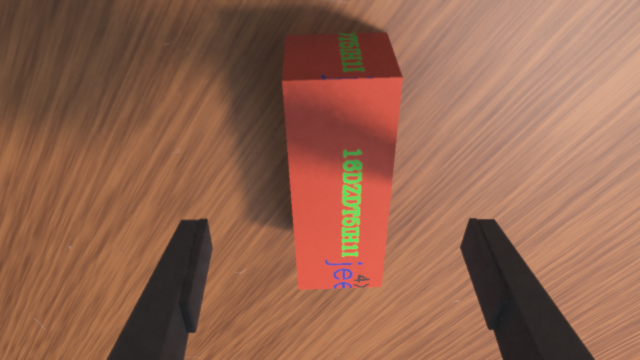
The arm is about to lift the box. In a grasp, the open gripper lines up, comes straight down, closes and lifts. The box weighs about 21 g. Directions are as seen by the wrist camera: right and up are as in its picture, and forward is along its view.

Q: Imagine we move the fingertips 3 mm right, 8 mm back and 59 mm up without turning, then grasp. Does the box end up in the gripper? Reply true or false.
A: false

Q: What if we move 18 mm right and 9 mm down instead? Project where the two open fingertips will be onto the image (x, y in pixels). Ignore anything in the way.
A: (275, 264) and (526, 263)

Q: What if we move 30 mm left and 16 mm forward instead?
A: (126, 227) and (353, 226)

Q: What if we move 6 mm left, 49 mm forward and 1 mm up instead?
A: (223, 215) and (407, 215)

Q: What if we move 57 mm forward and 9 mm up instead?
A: (244, 193) and (420, 193)

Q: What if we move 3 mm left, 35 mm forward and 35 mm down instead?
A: (226, 322) and (426, 320)
